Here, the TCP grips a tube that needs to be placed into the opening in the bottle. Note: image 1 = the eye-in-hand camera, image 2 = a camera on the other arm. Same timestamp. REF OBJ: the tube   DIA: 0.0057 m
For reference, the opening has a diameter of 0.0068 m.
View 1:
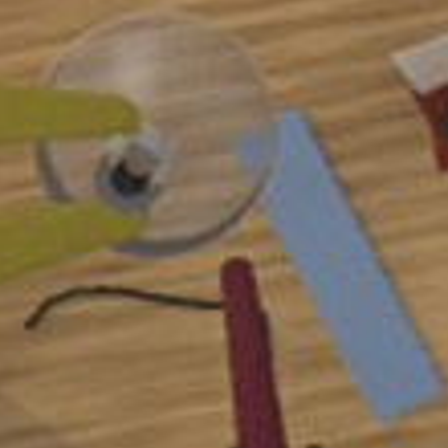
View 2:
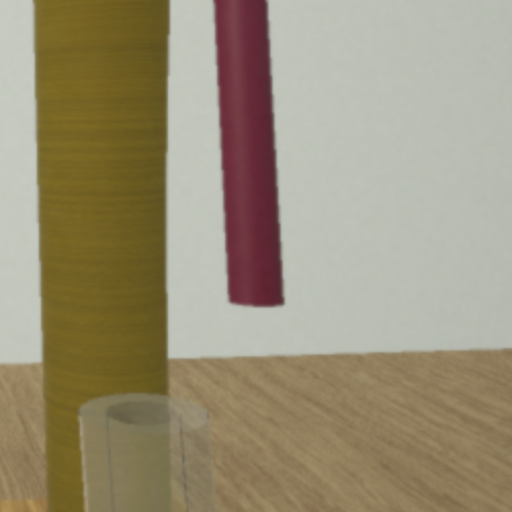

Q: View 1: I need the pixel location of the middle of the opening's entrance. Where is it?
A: (129, 178)

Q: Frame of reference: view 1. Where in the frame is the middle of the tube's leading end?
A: (236, 273)

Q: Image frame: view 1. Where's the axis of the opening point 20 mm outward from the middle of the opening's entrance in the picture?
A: (119, 196)

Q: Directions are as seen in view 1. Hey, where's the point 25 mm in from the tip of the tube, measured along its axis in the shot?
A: (242, 311)

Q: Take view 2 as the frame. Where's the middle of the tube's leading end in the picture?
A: (256, 302)

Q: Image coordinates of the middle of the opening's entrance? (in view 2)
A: (142, 412)

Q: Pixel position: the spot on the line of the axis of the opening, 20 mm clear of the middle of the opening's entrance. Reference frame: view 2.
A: (127, 196)

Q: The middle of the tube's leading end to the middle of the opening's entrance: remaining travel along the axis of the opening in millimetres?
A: 6.1 mm

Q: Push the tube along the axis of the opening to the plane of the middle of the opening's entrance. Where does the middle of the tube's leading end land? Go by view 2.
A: (260, 358)

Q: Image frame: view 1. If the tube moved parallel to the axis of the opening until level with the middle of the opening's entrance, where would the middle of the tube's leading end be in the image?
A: (237, 266)

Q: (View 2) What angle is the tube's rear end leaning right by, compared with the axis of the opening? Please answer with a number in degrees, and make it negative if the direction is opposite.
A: 2

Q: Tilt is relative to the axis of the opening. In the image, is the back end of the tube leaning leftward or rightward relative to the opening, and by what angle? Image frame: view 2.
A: Rightward, 2°

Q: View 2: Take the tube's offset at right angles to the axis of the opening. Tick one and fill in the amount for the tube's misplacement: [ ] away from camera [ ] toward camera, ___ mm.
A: Away from camera, 19.9 mm

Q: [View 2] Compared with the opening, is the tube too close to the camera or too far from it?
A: Too far

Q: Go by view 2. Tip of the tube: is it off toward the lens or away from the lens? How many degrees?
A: Toward the lens, 3°

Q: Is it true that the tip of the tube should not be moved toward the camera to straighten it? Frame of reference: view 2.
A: Yes

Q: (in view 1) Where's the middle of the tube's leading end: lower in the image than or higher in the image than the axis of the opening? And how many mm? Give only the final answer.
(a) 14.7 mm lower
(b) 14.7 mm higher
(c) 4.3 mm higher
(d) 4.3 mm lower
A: a

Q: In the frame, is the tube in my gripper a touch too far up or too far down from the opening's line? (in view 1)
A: down

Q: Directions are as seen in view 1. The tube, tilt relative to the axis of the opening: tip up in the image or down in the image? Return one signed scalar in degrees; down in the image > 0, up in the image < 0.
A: -2

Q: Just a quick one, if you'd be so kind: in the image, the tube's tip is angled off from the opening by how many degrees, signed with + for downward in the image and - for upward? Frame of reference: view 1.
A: -2°

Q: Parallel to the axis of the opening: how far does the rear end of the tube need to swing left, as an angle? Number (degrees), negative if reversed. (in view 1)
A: 3
